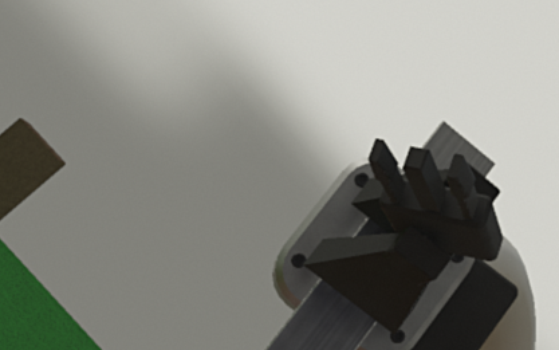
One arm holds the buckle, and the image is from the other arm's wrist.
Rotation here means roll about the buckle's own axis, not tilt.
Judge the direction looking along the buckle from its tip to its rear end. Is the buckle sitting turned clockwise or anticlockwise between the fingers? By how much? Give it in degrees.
anticlockwise, 19°
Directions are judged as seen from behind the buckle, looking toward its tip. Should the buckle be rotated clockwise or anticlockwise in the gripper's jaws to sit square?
anticlockwise
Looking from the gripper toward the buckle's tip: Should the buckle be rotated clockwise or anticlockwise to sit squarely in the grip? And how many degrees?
anticlockwise, 19°
